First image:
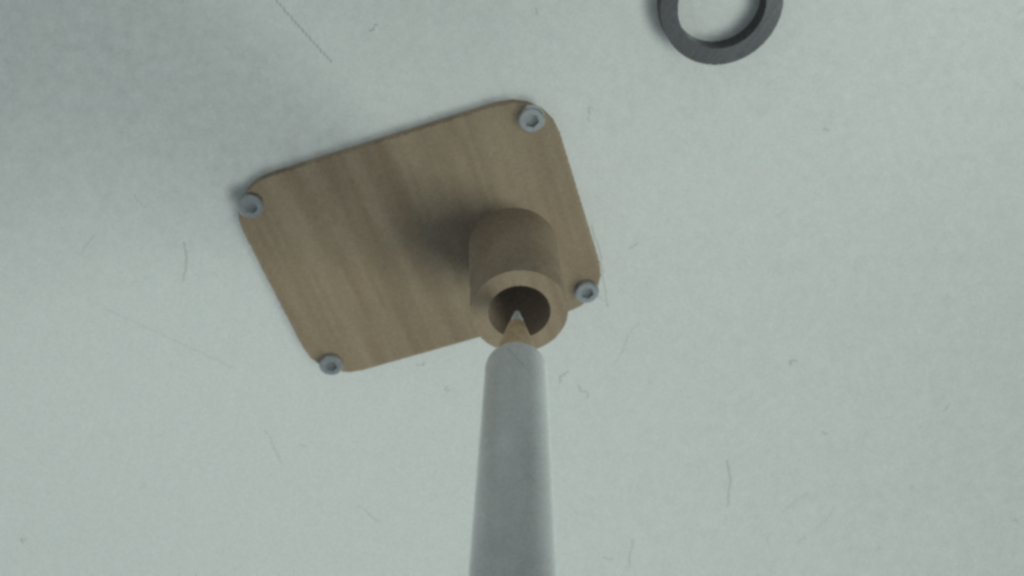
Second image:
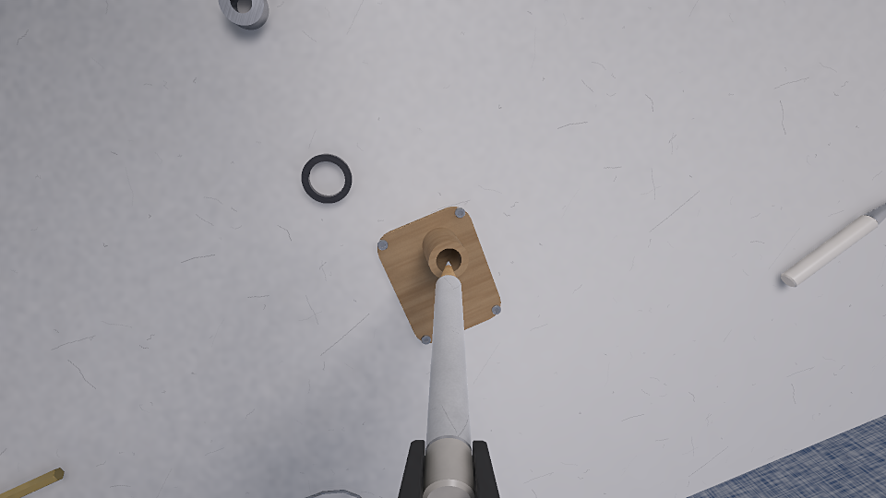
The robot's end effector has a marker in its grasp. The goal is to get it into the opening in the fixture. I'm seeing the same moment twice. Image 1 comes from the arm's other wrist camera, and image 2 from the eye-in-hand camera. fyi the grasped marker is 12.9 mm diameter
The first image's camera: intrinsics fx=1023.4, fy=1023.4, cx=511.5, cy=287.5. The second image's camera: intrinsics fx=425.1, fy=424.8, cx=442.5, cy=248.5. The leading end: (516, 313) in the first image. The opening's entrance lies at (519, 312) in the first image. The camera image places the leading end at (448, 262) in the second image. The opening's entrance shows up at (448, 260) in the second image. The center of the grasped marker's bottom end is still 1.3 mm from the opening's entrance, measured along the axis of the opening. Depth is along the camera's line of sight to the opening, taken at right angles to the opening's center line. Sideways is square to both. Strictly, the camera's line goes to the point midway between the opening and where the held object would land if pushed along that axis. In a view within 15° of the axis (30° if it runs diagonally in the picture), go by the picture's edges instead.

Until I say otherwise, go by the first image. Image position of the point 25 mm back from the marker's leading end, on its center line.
(516, 359)
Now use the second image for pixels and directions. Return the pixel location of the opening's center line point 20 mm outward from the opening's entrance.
(455, 273)
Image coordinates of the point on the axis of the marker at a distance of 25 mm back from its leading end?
(448, 282)
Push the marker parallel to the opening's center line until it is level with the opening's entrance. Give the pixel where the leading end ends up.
(447, 261)
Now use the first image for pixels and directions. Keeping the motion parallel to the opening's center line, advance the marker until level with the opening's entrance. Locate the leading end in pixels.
(516, 310)
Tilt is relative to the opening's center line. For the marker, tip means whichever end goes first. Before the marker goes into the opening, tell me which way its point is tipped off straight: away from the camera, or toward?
Away
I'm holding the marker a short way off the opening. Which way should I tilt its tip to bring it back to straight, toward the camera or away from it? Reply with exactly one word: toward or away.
toward
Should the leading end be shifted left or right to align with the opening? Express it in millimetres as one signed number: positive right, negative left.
0.6
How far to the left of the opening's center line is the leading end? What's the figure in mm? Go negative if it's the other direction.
0.6
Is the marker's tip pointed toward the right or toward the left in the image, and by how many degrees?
Toward the right, 2.5°
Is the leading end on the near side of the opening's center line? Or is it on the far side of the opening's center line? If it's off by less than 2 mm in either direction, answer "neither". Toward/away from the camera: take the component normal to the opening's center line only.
neither
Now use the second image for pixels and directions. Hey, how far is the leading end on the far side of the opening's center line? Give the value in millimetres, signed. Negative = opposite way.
0.3
